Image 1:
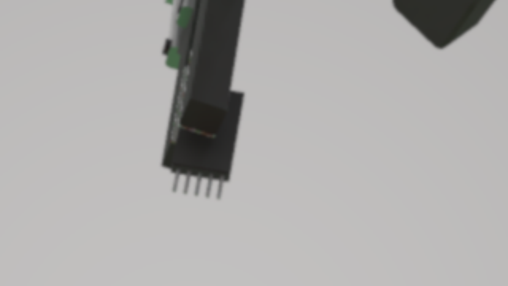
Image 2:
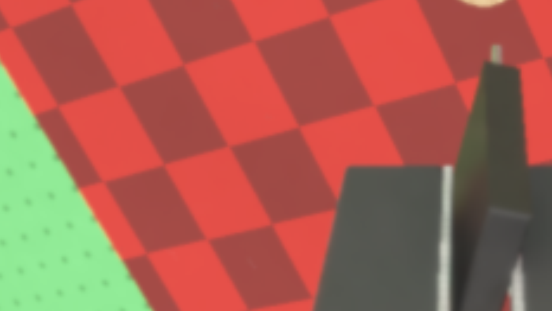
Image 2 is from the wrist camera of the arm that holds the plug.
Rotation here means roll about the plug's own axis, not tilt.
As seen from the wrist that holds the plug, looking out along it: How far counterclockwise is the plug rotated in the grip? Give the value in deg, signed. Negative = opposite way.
-14
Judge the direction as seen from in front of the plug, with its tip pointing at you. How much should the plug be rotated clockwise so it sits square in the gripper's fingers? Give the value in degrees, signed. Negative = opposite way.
14
